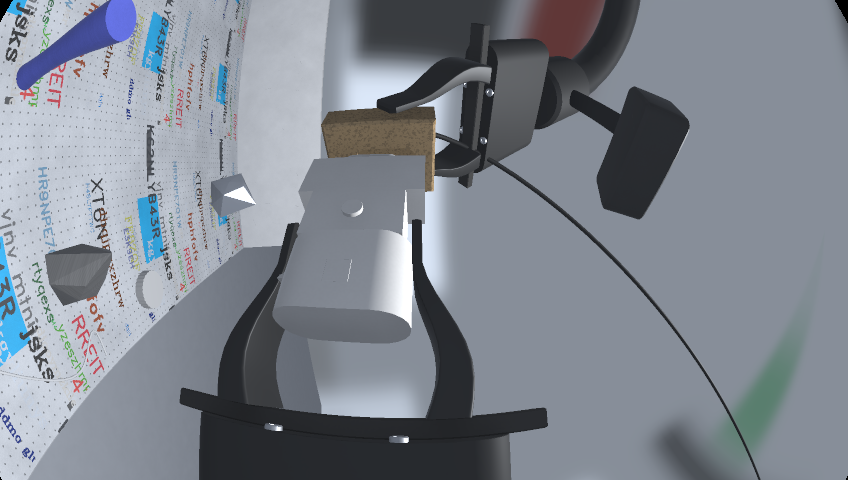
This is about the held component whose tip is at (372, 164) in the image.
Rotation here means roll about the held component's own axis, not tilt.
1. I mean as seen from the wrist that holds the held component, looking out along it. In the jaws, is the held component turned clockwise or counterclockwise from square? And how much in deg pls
0°
